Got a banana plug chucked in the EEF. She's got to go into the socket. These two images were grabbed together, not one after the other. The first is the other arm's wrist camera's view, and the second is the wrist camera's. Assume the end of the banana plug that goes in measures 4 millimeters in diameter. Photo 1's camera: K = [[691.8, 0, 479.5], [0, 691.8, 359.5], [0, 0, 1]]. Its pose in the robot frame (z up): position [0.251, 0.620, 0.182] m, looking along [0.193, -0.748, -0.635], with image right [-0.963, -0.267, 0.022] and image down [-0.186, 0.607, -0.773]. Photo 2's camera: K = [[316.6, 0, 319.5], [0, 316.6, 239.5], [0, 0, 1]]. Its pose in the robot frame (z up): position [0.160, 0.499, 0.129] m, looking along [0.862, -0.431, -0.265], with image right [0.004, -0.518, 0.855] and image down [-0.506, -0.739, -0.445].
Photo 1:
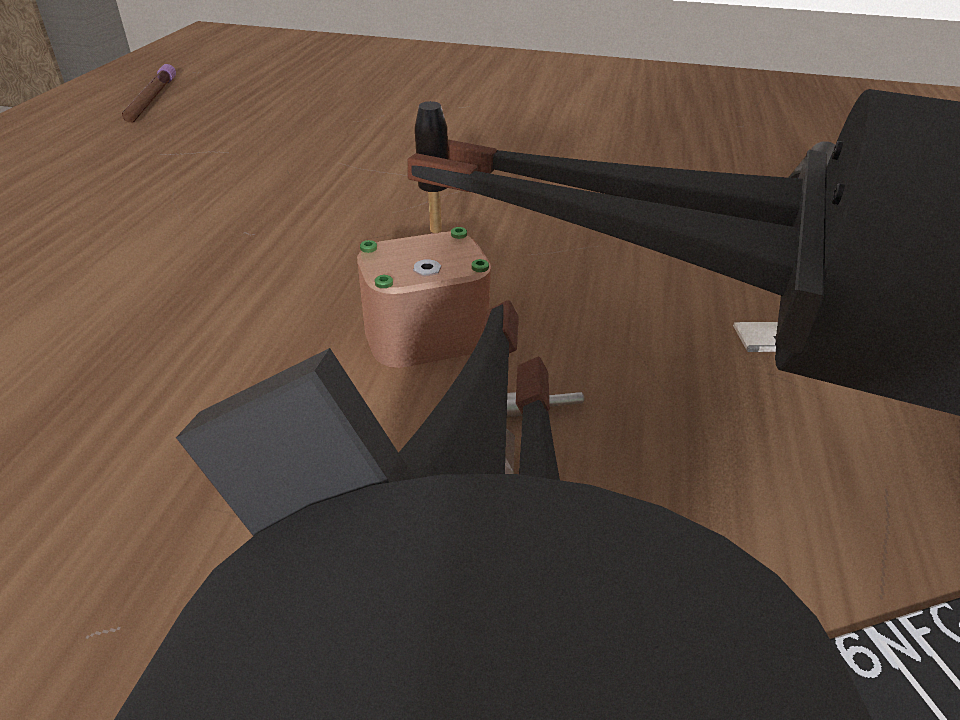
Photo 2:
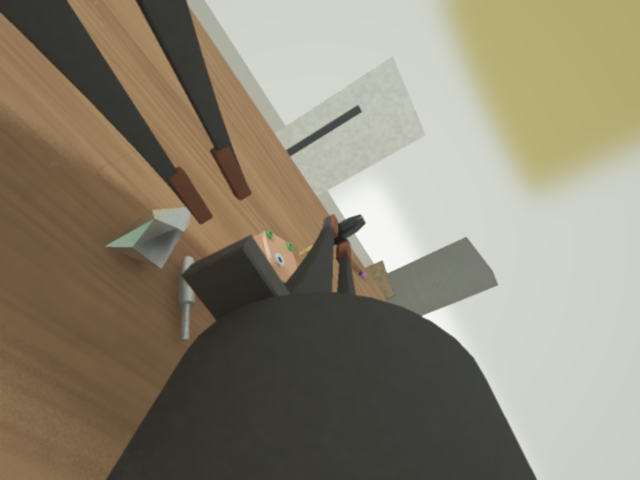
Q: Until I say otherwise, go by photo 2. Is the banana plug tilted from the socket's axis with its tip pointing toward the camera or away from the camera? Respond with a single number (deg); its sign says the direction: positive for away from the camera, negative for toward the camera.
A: 1
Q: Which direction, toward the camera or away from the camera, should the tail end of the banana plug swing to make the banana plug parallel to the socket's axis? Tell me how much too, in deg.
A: 1° away
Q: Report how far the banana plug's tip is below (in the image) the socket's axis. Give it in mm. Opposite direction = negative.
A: 3.6
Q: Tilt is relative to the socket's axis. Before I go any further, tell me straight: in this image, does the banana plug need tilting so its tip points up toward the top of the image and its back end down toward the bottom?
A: Yes
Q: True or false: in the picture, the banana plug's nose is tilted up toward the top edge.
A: False
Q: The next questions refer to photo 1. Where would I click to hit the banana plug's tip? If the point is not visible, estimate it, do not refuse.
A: (436, 231)
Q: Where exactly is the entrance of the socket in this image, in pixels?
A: (427, 266)
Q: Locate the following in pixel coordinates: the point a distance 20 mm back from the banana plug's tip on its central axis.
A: (433, 178)
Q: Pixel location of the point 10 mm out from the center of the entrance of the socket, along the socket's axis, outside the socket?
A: (426, 241)
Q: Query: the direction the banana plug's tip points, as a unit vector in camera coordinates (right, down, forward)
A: [0.00, 0.74, 0.67]
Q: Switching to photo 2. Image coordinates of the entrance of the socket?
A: (280, 259)
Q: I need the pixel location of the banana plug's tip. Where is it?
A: (300, 255)
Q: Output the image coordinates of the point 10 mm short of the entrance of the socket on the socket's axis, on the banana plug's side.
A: (293, 252)
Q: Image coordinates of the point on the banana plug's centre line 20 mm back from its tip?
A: (327, 239)
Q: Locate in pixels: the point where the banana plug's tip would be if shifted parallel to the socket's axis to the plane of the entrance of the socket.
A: (282, 265)
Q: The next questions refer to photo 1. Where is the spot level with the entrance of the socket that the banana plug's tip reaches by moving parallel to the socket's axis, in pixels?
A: (436, 264)
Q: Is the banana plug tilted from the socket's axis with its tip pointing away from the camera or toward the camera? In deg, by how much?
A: 3° away
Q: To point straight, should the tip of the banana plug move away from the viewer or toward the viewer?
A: toward
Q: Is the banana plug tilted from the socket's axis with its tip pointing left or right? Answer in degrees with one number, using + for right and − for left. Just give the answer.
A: 1
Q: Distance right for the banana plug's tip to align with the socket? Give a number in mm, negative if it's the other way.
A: -3.4
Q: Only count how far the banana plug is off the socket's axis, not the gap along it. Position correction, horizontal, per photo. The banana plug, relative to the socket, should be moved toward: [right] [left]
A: Left
